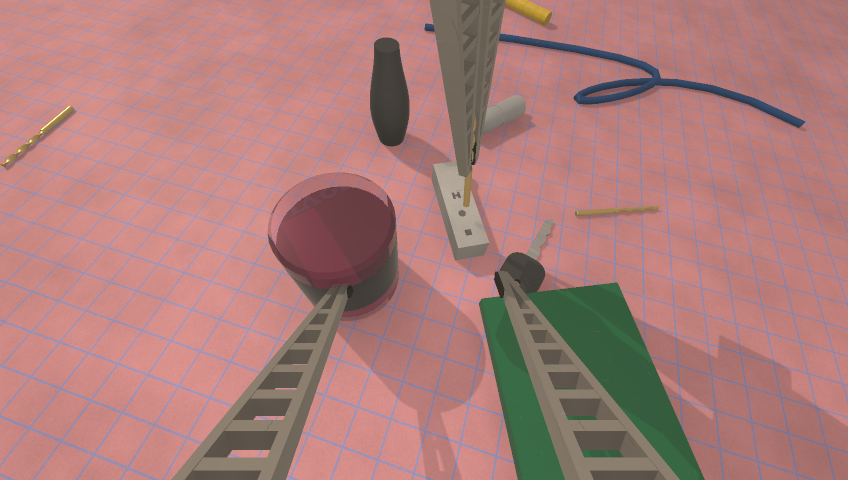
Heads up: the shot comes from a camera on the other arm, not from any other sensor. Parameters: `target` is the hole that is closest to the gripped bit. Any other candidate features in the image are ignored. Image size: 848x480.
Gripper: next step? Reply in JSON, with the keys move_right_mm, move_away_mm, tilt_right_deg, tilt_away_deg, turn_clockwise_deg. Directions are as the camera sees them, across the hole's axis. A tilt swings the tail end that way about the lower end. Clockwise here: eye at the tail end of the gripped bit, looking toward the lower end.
{"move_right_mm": -1.1, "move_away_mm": 0.6, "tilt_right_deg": 7, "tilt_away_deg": -5, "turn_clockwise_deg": 0}
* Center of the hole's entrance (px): (462,213)
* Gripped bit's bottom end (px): (466,205)
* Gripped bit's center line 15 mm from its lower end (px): (467,186)
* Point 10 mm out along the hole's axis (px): (464,203)
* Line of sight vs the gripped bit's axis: 42°
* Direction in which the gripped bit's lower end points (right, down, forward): [0.05, 0.59, 0.80]
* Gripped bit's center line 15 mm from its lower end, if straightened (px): (470,188)
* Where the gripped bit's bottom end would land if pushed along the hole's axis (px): (463,214)
